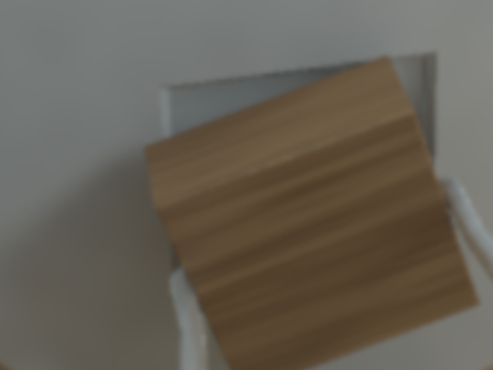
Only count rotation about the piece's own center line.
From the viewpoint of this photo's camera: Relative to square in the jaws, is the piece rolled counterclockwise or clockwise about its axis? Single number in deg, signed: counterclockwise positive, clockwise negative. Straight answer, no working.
3
